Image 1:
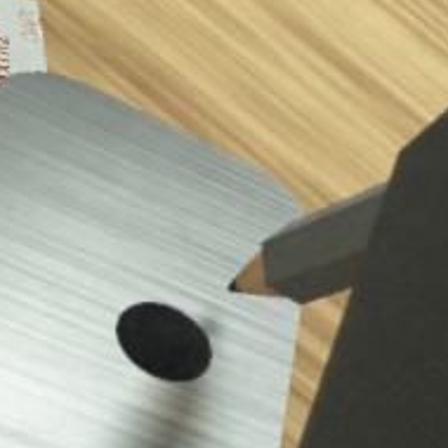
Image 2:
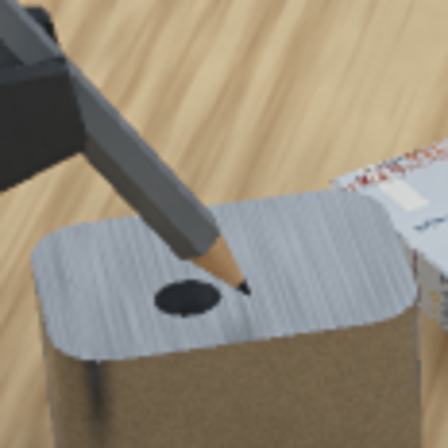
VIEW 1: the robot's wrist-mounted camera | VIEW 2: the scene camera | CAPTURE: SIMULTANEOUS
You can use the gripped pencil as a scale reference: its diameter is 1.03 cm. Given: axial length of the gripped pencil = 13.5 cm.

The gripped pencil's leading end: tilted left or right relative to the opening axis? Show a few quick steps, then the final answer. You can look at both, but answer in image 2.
Leading end at (249, 293)
50 mm back along its center line: (99, 133)
If it were straight, that would be at (230, 59)
The difference has a component of 136.5 px left
At about 5.7 px/mm, that's 136.5 / 5.7 = 23.9 mm
Its tail end leans asin(23.9 / 50) = 29° that way, so its leading end points right
Answer: Right
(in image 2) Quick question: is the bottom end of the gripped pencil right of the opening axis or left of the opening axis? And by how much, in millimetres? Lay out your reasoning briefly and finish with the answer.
Leading end at (249, 293), opening at (187, 298)
Gap along the axis ≈ 2.9 mm
Pushed straight in, it lands at (250, 306)
Its miss has a component of 61.8 px right
Scale that way ≈ 5.36 px/mm
Offset = 61.8 / 5.36 = 11.5 mm
Answer: 11.5 mm right
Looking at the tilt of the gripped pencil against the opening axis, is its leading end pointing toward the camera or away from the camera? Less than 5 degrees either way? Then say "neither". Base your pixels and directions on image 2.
Away
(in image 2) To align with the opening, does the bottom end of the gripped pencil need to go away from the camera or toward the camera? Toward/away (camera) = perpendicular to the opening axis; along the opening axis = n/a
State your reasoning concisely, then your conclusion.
Image 2: leading end at (249, 293), opening at (187, 298)
Image 1: leading end at (231, 288), opening at (164, 341)
Let g be the gap along the axis, d the offset away from image 2's camera, and s the offset to the right in image 2
s ≈ 11.5 mm
In image 2 it looks -0.1 mm out along the axis: 0.84 g + 0.55 d - 0.01 s = -0.1
In image 1 it looks 3.2 mm across the axis (right is positive): -0.99 d - 0.11 s = 3.2
Solving: g = 3.0 mm, d = -4.5 mm
Answer: Away
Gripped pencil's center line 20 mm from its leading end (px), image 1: (304, 259)
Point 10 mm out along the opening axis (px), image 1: (200, 289)
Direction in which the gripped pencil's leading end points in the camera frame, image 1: [-0.61, 0.23, 0.76]
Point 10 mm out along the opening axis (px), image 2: (183, 253)
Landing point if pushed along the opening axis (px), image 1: (221, 302)
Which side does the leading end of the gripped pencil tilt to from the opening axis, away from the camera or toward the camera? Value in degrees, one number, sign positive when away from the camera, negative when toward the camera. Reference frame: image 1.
+28
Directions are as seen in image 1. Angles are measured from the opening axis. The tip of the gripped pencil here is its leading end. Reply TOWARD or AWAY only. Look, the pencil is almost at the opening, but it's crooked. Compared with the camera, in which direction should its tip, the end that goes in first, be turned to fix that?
TOWARD
